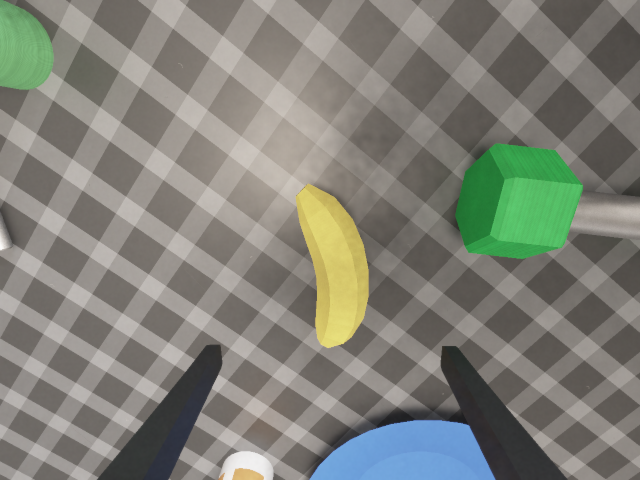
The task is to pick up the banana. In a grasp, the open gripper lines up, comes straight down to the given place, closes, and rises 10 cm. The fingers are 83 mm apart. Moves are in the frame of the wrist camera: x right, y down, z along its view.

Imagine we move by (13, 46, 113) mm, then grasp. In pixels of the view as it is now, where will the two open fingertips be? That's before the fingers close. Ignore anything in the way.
(285, 362) and (401, 363)

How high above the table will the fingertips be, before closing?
11 mm

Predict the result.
The fingers miss it, and close on air.
